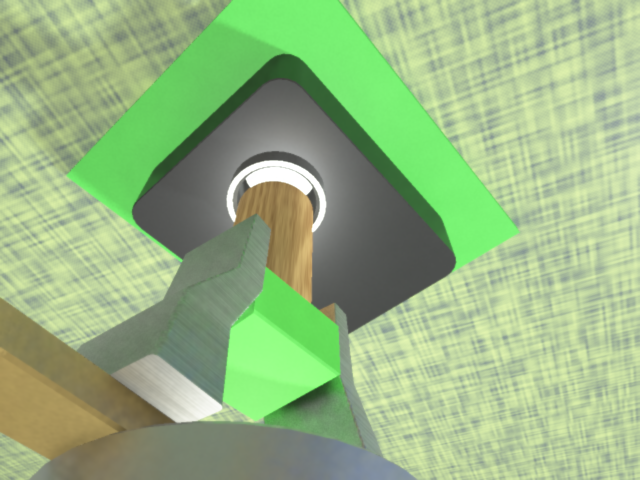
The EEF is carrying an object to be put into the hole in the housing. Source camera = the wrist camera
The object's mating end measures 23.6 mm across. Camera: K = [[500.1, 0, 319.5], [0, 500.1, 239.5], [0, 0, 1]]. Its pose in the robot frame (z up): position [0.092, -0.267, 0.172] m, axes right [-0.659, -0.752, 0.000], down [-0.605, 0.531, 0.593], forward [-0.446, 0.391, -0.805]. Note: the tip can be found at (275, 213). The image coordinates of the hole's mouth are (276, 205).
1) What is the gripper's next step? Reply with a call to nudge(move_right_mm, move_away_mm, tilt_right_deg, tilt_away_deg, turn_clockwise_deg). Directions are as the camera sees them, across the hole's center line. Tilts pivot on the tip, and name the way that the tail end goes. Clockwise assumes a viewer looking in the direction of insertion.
nudge(0.0, 0.0, 0, 0, 0)
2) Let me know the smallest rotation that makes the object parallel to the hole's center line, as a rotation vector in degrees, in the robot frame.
[0, 0, 0]
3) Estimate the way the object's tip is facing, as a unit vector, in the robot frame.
[0.00, 0.00, -1.00]
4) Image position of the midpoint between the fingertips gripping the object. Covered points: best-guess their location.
(269, 286)
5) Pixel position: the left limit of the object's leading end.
(237, 208)
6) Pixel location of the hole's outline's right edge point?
(315, 210)
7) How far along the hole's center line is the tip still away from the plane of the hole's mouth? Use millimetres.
4.9 mm
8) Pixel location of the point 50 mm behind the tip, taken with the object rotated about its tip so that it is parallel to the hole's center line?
(260, 330)
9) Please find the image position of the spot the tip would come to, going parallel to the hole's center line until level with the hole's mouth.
(276, 205)
